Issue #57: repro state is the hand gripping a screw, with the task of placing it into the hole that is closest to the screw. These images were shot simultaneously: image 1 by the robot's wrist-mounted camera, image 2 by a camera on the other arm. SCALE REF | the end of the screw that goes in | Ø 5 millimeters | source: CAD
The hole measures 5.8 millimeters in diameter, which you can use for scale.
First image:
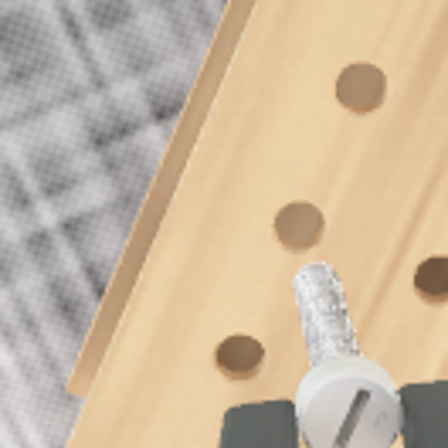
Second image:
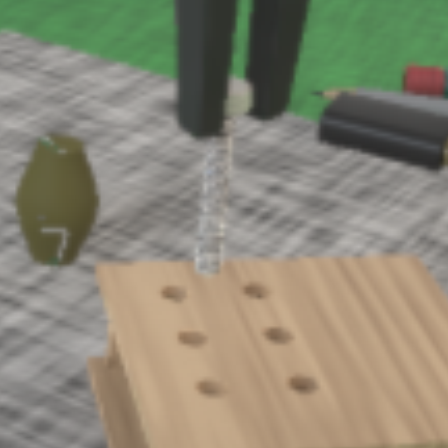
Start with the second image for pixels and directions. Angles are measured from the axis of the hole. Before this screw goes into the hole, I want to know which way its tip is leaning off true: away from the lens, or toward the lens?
Toward the lens
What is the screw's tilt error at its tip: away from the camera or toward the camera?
The tip is off by 2° toward the camera.
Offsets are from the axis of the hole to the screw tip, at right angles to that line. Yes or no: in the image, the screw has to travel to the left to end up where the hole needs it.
Yes
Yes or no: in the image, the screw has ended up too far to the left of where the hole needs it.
No
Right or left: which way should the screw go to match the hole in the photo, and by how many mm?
Left, 1.2 mm
